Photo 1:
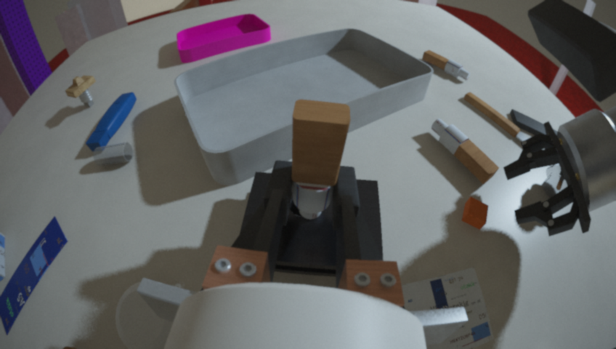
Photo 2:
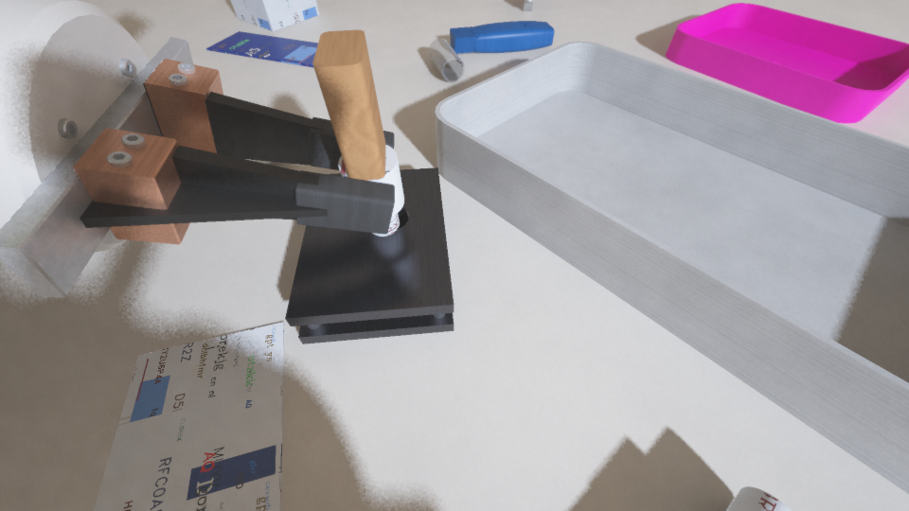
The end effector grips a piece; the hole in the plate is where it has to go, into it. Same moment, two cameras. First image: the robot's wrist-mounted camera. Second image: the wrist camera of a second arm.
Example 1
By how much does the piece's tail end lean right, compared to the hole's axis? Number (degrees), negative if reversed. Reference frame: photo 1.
3
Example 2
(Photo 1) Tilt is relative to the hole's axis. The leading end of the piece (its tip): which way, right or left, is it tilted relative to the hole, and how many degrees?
Left, 3°
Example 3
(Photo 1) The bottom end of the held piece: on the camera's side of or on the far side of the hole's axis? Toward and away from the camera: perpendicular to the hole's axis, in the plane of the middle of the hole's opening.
Camera's side
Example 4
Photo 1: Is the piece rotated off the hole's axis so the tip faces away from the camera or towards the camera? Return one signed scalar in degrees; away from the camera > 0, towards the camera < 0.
1
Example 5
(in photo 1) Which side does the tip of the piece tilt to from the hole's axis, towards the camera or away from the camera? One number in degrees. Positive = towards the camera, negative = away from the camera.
-1
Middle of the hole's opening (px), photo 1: (302, 205)
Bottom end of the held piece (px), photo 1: (310, 209)
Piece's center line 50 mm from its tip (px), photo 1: (317, 153)
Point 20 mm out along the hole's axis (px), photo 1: (301, 185)
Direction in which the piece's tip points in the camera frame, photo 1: [-0.05, 0.61, 0.79]
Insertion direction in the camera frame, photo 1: [-0.01, 0.63, 0.78]
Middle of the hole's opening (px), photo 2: (391, 217)
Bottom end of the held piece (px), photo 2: (384, 225)
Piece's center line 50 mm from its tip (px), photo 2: (359, 123)
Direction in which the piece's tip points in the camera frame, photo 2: [0.01, 0.60, 0.80]
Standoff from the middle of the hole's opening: 0.5 mm
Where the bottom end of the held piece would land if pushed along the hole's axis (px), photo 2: (384, 226)
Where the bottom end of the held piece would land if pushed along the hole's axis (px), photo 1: (310, 210)
